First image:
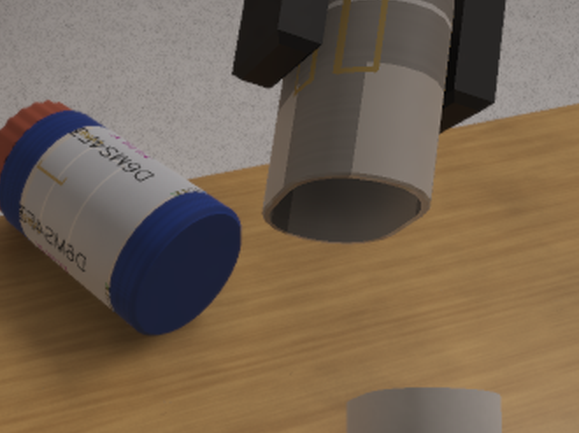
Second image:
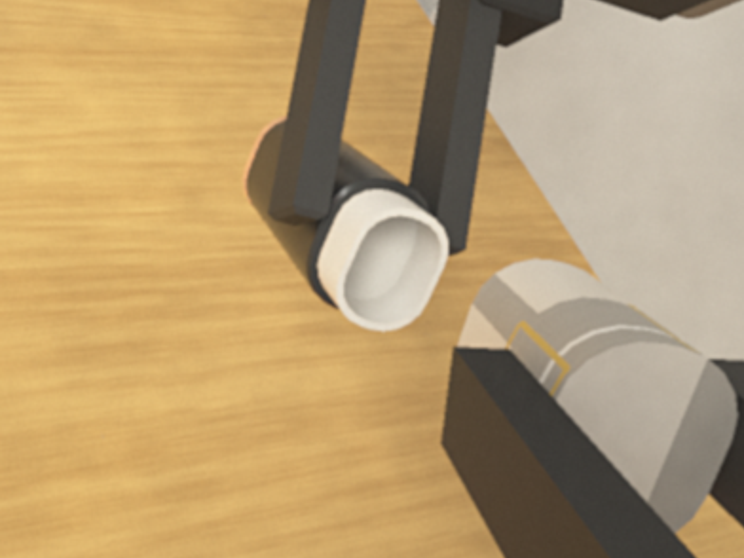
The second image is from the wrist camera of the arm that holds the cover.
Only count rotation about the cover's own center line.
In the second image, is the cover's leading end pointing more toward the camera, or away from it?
Away

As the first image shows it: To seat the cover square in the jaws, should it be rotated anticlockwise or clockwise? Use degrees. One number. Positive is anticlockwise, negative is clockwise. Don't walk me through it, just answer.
-11
